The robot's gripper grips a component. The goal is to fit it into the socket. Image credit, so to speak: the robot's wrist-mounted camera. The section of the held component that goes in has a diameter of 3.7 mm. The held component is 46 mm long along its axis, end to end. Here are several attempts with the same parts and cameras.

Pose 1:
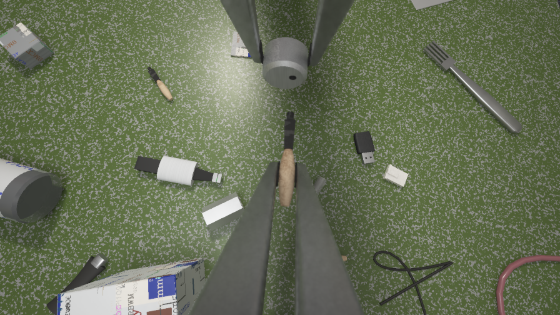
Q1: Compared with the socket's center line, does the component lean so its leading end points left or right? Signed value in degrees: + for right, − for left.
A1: 0

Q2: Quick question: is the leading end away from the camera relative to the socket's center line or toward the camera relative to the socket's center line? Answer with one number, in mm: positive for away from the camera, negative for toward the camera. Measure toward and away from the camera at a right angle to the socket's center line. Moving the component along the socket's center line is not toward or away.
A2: 0.0

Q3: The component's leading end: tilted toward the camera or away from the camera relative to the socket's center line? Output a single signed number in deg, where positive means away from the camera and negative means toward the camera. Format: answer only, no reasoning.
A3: 0
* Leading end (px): (290, 113)
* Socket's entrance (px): (292, 77)
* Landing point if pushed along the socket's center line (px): (292, 77)
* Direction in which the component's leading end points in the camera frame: [0.06, -0.95, 0.32]
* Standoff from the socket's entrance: 20.7 mm

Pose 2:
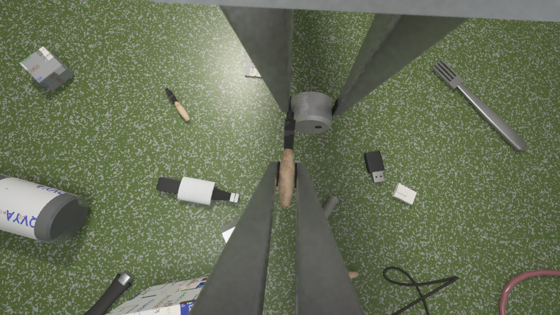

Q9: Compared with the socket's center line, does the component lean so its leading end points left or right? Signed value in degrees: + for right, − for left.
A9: 0

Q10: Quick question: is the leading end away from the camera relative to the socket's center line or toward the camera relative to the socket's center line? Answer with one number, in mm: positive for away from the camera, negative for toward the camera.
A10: -19.8

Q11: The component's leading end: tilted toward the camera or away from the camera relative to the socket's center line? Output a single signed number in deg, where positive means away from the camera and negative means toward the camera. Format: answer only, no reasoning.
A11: 0
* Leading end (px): (290, 112)
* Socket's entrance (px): (318, 127)
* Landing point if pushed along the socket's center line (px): (290, 110)
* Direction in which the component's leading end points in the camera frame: [0.06, -0.95, 0.29]
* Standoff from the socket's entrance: 1.2 mm

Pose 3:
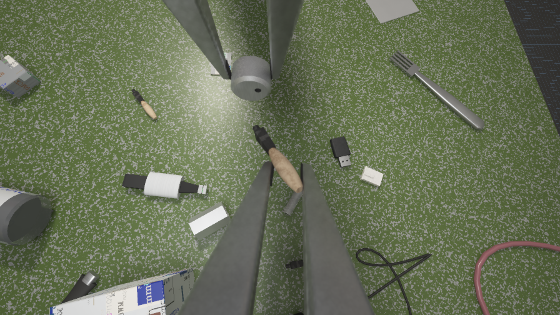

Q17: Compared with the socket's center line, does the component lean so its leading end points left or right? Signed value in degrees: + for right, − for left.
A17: -25

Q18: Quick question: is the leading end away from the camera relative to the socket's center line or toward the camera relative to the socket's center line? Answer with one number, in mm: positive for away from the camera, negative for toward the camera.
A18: -6.4

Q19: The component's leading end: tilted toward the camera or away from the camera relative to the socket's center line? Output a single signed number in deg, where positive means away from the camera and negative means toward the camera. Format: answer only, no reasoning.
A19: 25
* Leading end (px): (255, 127)
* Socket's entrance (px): (257, 90)
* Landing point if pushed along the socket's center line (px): (257, 83)
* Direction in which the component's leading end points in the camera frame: [-0.47, -0.64, 0.61]
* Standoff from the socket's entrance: 28.0 mm

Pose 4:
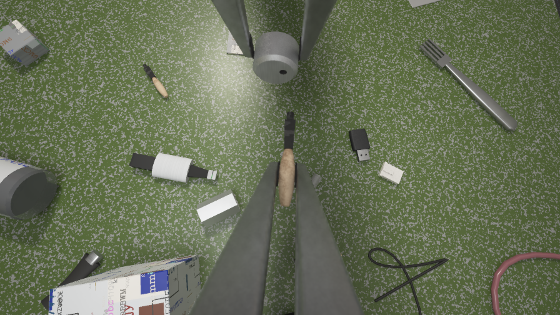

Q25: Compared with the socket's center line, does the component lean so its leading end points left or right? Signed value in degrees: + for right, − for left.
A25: 0

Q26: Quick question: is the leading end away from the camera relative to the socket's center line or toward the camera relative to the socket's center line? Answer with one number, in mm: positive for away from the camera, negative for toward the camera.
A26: 0.7

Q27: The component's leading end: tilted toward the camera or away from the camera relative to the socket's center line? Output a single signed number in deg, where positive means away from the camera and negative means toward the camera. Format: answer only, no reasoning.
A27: 0
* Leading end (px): (290, 113)
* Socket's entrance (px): (283, 72)
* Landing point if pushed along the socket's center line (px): (292, 73)
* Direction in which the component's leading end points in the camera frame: [0.06, -0.95, 0.32]
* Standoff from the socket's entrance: 23.2 mm

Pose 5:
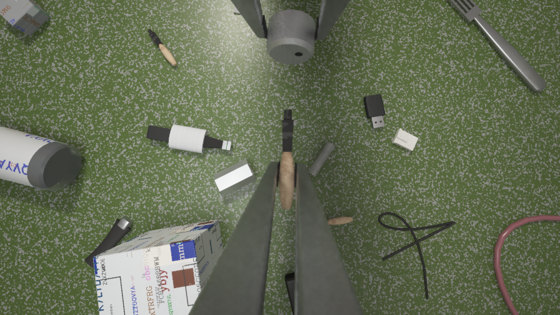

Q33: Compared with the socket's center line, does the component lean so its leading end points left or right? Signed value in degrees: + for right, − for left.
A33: -2

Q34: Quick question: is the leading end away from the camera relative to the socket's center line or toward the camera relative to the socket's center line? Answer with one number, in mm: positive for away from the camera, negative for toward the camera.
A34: -3.7

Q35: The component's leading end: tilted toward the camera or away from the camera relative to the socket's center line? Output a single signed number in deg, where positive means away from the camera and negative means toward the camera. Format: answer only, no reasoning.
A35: -7
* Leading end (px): (287, 110)
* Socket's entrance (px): (298, 54)
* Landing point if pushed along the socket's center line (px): (291, 50)
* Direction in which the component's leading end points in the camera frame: [0.02, -1.00, 0.01]
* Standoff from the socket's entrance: 30.1 mm
